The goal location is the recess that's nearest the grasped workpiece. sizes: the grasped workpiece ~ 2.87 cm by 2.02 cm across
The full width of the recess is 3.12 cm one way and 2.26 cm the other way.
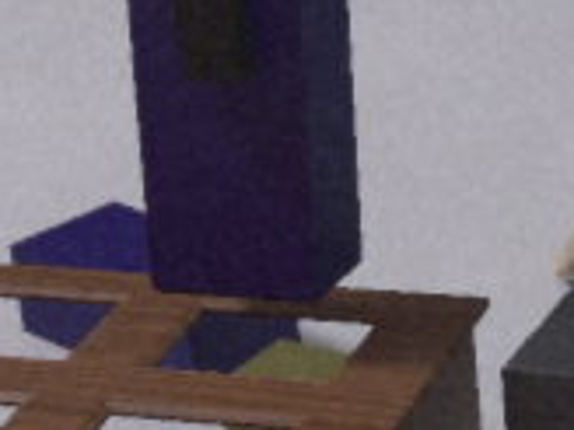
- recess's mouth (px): (263, 339)
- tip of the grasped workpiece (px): (258, 280)
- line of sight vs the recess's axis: 64.8 degrees
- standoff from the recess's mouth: 9.5 mm
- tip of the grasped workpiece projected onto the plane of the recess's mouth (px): (265, 333)
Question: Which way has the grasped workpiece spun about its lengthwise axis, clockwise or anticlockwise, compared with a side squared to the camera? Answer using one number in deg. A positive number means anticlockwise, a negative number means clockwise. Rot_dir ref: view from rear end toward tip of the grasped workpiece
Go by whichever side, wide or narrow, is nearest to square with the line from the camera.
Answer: -23.6
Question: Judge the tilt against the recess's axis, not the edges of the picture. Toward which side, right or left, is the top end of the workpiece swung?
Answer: right
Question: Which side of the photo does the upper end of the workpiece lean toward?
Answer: The right.
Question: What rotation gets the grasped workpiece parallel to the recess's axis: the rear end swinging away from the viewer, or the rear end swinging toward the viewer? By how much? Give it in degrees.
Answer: toward, 6.3 degrees
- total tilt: 6.8 degrees
